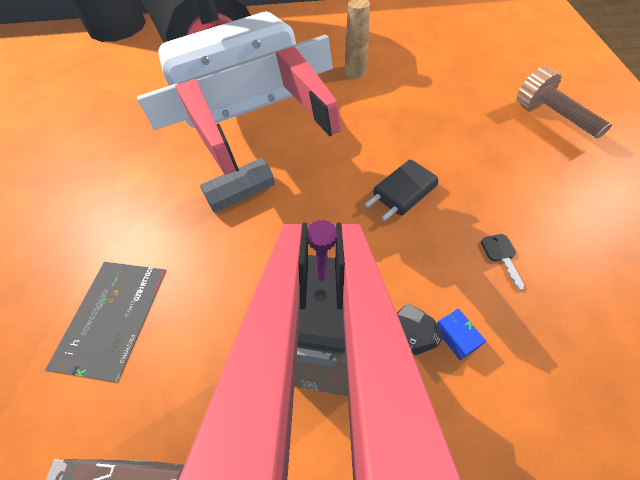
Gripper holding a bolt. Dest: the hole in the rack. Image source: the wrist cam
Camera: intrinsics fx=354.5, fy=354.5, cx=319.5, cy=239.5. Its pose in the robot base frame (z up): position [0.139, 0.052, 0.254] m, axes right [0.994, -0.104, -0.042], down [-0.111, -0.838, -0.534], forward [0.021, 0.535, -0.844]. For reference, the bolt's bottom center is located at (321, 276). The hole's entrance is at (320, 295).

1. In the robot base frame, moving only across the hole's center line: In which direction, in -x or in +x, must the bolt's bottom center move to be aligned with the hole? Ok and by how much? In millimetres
-x, 1.1 mm
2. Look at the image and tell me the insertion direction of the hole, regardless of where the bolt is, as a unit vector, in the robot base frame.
[0.00, 0.00, -1.00]
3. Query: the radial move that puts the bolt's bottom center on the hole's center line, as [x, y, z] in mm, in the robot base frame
[-1.1, 0.2, 0.0]
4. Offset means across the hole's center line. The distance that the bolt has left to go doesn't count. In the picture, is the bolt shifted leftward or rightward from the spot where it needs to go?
It's shifted rightward.
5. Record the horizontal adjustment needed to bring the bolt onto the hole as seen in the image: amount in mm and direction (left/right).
1.1 mm left
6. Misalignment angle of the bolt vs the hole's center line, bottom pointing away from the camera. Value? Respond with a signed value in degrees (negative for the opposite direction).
0
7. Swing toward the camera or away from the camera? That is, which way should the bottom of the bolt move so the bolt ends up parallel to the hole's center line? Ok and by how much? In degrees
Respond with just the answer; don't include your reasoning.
0 degrees
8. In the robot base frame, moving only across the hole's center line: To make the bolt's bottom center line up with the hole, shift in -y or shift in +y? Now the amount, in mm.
+y, 0.2 mm
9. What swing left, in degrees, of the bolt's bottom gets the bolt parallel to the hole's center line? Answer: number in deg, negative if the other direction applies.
-2
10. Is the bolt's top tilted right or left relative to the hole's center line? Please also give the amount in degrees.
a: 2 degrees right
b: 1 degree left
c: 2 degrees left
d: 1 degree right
a
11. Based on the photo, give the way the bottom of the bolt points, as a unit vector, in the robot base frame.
[-0.04, -0.01, -1.00]
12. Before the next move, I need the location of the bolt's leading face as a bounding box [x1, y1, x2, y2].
[316, 271, 326, 281]
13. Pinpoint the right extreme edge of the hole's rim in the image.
(326, 295)
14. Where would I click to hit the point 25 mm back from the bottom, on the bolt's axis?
(321, 240)
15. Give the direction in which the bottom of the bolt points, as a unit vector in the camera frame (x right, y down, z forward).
[0.00, 0.54, 0.84]
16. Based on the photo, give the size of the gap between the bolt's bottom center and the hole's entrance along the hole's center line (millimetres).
18.3 mm
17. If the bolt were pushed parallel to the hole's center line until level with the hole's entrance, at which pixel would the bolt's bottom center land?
(323, 296)
